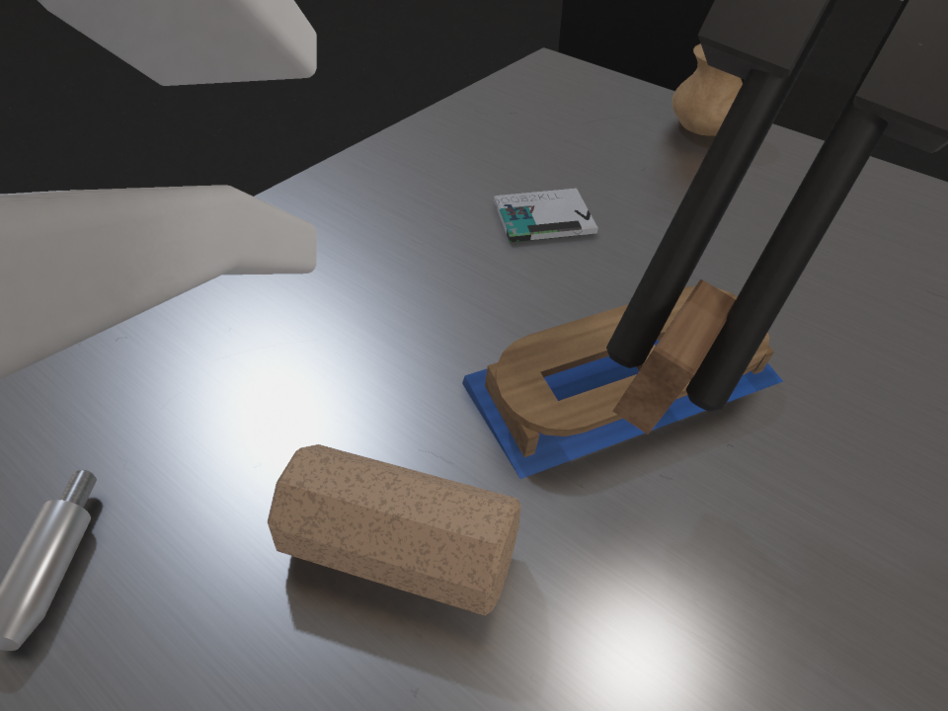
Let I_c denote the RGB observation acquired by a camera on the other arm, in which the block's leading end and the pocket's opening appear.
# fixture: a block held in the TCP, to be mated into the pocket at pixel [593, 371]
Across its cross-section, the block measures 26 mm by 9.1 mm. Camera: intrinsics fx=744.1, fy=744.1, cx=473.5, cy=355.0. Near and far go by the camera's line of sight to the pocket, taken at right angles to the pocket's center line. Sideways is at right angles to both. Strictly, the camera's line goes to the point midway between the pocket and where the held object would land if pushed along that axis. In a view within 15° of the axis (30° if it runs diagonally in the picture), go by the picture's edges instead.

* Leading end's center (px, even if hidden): x=652, y=387
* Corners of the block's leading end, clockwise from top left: x=658, y=347, x=686, y=364, x=645, y=432, x=615, y=412
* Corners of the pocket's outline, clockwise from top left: x=540, y=372, x=627, y=343, x=646, y=370, x=558, y=401
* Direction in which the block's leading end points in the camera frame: [-0.21, 0.59, 0.78]
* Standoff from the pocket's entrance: 17.9 mm
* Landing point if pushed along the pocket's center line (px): x=633, y=429

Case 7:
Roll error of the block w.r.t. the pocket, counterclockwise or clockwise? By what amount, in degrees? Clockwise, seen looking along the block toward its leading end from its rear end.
33° counterclockwise

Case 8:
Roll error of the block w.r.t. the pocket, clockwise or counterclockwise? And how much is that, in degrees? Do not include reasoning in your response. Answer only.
33° counterclockwise

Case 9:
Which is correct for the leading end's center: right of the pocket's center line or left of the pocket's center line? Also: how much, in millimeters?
14.5 mm right

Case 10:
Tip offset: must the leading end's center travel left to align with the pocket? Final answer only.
Yes

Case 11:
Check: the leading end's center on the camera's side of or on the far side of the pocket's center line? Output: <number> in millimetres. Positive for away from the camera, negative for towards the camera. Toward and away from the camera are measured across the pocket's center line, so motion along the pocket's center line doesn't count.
-13.1

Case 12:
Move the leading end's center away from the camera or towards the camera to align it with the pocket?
Away

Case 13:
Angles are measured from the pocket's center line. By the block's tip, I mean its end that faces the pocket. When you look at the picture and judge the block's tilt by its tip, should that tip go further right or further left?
The tip should go further right.

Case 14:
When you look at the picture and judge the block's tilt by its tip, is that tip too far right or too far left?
The tip is too far left.
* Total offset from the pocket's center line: 19.5 mm
